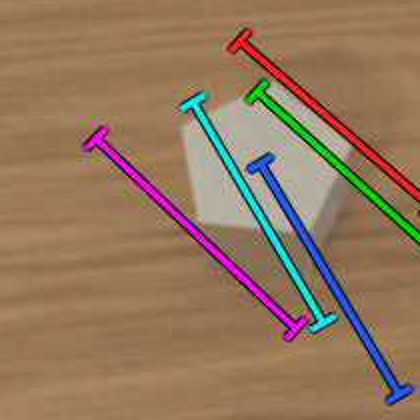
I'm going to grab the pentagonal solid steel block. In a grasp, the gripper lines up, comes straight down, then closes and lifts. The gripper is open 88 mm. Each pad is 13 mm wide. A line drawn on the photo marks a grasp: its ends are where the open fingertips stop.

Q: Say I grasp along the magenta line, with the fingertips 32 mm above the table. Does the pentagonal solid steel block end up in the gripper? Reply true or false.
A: false
